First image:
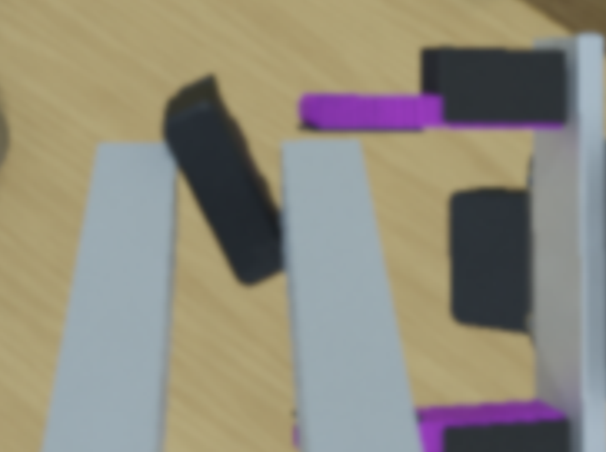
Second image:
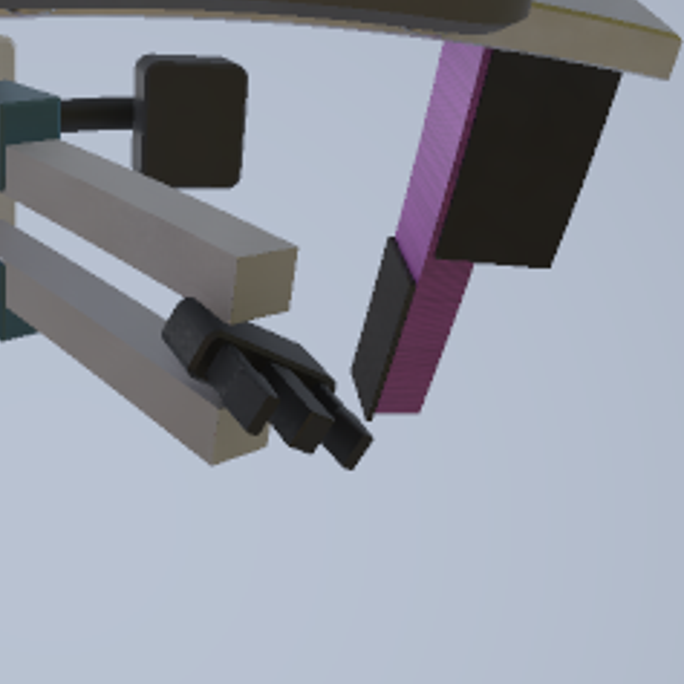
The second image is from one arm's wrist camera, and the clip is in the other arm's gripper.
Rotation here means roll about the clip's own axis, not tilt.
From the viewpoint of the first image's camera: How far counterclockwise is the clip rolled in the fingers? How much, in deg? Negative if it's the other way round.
+25.5

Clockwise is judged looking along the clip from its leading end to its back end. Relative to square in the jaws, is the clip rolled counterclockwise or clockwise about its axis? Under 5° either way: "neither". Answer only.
clockwise

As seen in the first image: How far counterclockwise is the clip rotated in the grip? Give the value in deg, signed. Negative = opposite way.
+25.5

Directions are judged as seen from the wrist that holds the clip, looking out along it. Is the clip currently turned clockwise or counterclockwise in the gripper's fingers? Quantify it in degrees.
counterclockwise, 25.5°
